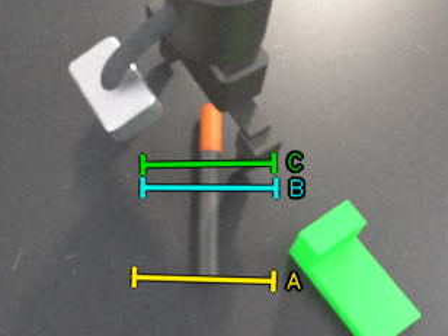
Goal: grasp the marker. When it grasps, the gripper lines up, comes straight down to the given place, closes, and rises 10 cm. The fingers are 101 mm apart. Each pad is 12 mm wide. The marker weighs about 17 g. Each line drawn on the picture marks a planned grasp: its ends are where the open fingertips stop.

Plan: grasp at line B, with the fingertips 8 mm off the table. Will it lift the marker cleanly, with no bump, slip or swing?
Yes
